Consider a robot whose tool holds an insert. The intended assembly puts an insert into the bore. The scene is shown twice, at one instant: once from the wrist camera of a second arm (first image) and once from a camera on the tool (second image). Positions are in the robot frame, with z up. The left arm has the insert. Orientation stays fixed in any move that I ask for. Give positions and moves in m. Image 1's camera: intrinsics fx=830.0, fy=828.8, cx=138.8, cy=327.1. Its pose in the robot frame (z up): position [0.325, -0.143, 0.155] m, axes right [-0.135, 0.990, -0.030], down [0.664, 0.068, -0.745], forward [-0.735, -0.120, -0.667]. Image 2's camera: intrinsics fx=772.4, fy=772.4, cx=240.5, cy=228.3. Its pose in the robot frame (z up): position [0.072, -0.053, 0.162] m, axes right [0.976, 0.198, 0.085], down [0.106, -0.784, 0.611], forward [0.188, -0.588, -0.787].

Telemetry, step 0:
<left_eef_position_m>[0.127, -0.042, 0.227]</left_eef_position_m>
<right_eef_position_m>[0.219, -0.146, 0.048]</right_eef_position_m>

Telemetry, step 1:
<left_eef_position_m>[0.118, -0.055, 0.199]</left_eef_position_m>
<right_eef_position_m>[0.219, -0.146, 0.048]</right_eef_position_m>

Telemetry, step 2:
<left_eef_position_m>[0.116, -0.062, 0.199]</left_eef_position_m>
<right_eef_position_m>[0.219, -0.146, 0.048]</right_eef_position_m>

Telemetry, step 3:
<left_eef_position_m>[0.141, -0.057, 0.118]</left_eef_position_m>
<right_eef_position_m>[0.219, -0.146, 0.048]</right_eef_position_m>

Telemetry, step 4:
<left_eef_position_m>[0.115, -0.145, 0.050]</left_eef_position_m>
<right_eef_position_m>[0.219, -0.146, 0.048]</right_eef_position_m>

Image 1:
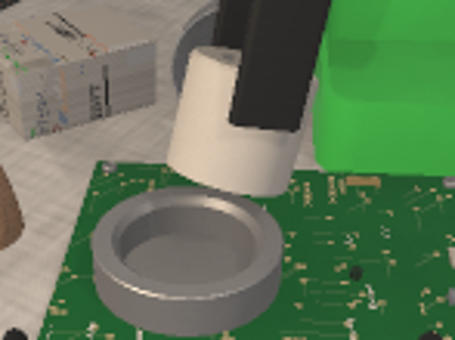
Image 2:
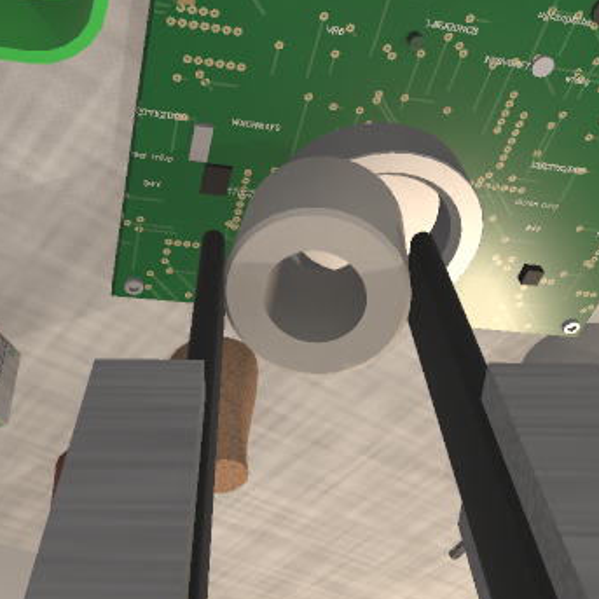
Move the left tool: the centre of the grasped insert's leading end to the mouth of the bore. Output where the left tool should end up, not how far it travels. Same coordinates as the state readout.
[0.133, -0.155, 0.040]
